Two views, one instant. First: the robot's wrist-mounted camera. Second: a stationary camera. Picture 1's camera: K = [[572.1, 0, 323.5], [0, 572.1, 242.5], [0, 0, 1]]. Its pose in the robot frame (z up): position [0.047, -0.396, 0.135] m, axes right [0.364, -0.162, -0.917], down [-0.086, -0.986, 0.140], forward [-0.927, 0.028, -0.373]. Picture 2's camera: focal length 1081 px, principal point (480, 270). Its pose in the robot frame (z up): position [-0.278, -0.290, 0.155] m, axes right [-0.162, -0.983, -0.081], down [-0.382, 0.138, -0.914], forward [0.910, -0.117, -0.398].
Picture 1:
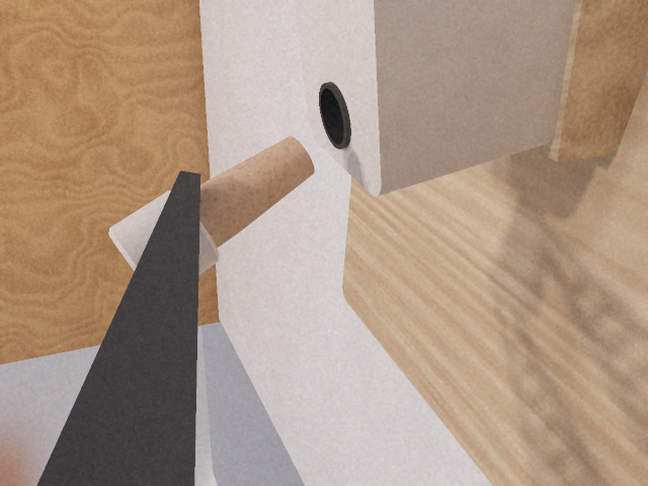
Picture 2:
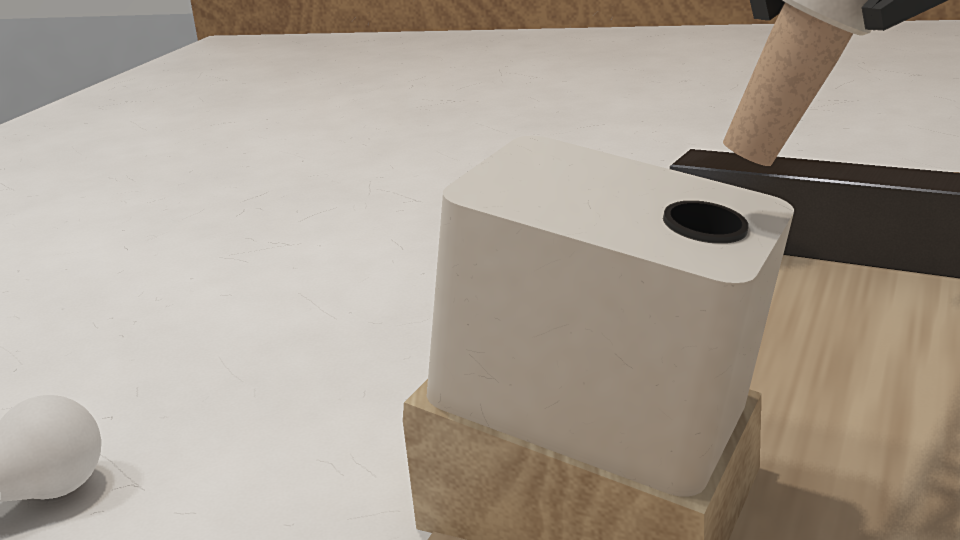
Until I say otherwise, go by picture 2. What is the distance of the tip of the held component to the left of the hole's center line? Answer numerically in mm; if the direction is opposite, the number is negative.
-5
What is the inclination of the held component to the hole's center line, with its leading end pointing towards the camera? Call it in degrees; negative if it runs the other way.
8
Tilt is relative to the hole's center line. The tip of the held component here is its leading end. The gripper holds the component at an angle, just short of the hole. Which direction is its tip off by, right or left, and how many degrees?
Left, 15 degrees
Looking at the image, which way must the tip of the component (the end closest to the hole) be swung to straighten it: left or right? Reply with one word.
right
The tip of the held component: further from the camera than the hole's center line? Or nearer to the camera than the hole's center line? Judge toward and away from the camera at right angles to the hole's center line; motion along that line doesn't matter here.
Further
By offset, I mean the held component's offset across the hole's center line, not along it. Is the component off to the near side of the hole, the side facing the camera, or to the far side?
far
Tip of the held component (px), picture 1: (300, 155)
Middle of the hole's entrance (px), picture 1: (331, 116)
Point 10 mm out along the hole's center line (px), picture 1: (295, 126)
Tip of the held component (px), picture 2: (747, 153)
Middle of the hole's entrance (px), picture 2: (706, 218)
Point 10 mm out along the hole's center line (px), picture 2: (715, 172)
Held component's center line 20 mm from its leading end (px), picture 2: (795, 61)
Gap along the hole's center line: 12 mm
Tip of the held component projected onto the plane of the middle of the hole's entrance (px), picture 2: (734, 208)
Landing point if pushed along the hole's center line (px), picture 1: (347, 142)
